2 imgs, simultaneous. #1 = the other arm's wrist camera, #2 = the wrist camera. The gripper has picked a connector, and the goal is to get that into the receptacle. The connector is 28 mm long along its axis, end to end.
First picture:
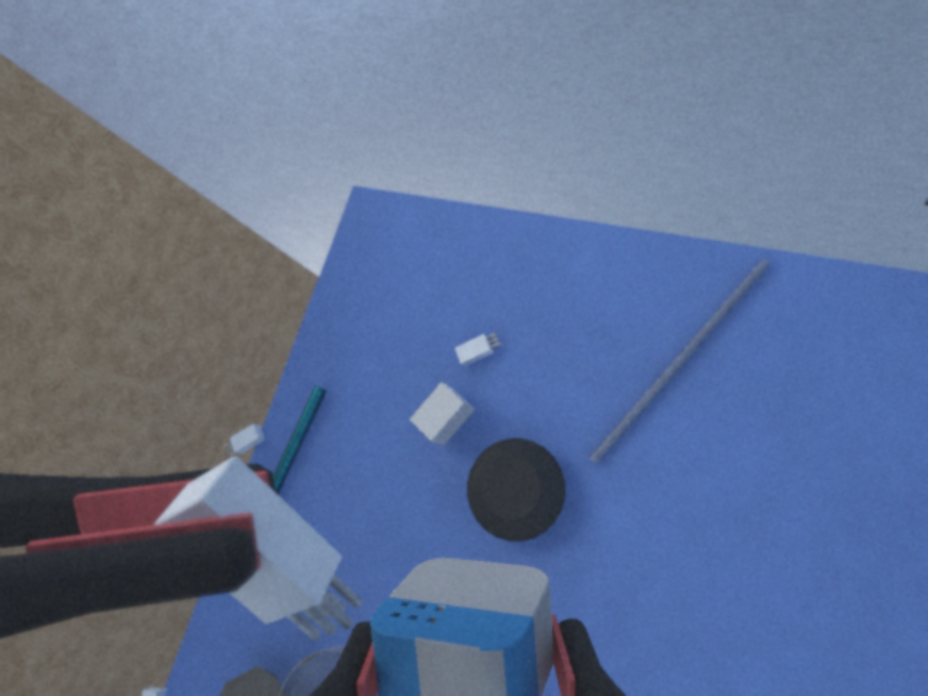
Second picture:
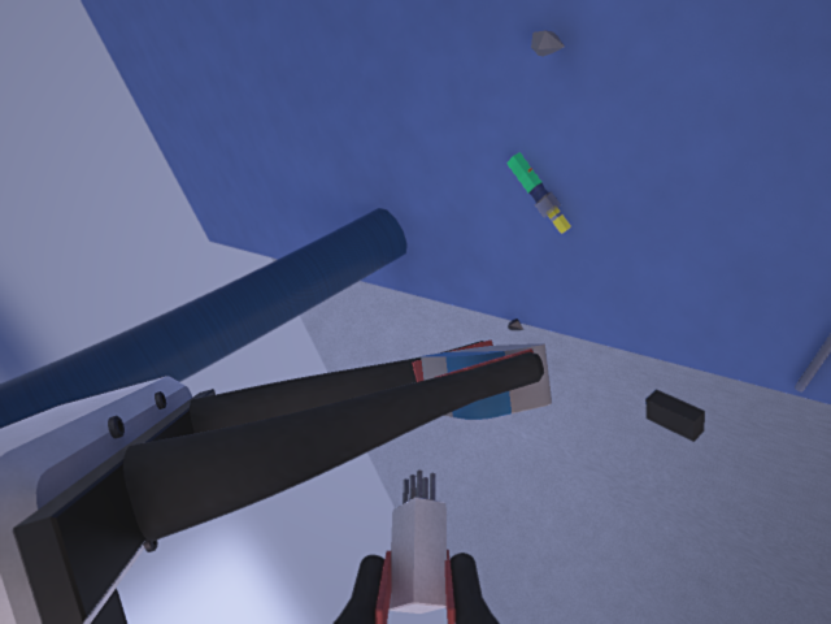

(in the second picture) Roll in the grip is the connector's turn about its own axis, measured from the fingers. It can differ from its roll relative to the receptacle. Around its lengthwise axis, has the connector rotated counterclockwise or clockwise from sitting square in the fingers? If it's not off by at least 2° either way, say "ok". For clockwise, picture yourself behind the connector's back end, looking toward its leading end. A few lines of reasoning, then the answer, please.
Across its leading end, its midline runs from [410, 474] to [427, 478]
Square in the fingers, that would run from [409, 476] to [428, 476]
So it's rolled about 30° clockwise
Answer: clockwise
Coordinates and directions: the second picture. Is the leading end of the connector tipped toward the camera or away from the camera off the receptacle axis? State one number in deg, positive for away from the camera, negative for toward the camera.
35
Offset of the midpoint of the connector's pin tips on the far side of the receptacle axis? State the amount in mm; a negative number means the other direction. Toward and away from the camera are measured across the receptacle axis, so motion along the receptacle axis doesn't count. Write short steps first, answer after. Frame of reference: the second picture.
The second picture: leading end at [419, 476], receptacle at [483, 413]
The first picture: leading end at [338, 620], receptacle at [417, 611]
Let g be the gap along the axis, d the offset away from the second picture's camera, and s the offset to the right in the second picture
s ≈ -17.8 mm
In the second picture it looks 13.3 mm out along the axis: 0.99 g - 0.17 d - 0.01 s = 13.3
In the first picture it looks -11.6 mm across the axis (right is positive): 1.0 d - 0.05 s = -11.6
Solving: g = 11.1 mm, d = -12.5 mm
Answer: -12.5
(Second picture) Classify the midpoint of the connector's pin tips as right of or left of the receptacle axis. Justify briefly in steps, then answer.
Leading end at [419, 476], receptacle at [483, 413]
Gap along the axis ≈ 11.1 mm
Pushed straight in, it lands at [414, 430]
Its miss has a component of 70.8 px left
Scale that way ≈ 3.98 px/mm
Offset = 70.8 / 3.98 = 17.8 mm
Answer: left
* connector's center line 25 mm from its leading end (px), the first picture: [211, 506]
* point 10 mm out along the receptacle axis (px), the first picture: [412, 558]
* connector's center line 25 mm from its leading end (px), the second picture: [417, 591]
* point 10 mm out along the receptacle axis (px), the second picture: [487, 451]
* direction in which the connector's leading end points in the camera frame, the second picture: [0.02, -0.81, 0.59]
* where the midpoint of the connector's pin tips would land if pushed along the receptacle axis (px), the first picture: [346, 690]
